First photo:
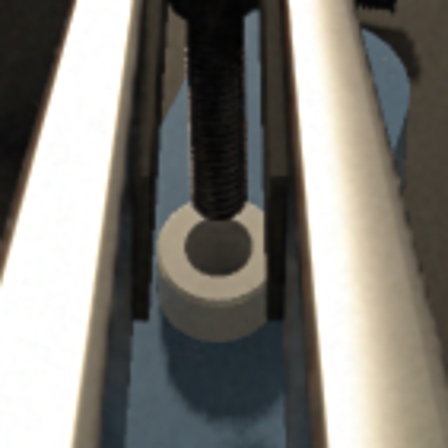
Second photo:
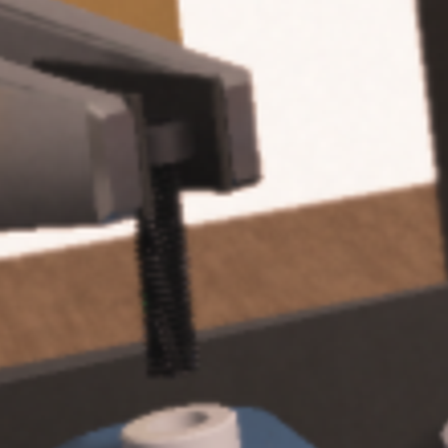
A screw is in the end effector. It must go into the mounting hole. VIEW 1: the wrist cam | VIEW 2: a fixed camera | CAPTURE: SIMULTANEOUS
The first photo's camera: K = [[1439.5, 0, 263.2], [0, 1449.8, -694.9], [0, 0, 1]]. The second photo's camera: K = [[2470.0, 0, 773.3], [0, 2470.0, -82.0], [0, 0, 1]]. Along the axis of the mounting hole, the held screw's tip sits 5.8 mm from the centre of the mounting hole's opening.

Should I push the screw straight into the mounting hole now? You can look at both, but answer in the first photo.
Yes. It's lined up and straight, so slide it straight in.
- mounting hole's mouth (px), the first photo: (218, 246)
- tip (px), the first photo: (219, 198)
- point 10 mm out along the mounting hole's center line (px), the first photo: (220, 165)
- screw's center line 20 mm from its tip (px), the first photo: (215, 29)
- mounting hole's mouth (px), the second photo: (178, 421)
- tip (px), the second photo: (172, 372)
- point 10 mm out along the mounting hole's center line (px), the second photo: (166, 335)
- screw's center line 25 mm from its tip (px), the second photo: (152, 151)
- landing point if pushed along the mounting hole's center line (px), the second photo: (179, 422)
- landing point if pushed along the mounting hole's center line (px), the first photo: (218, 244)
